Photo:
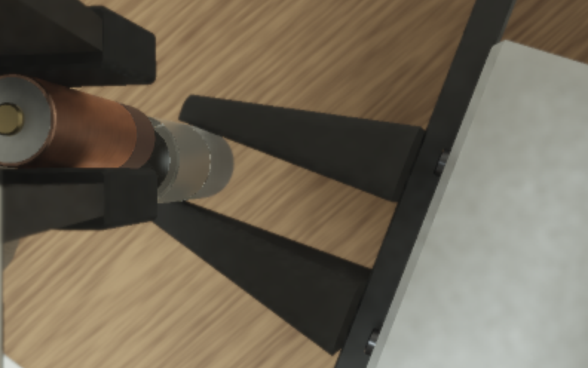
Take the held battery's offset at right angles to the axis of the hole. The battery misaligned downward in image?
No

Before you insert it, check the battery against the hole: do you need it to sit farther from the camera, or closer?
Farther
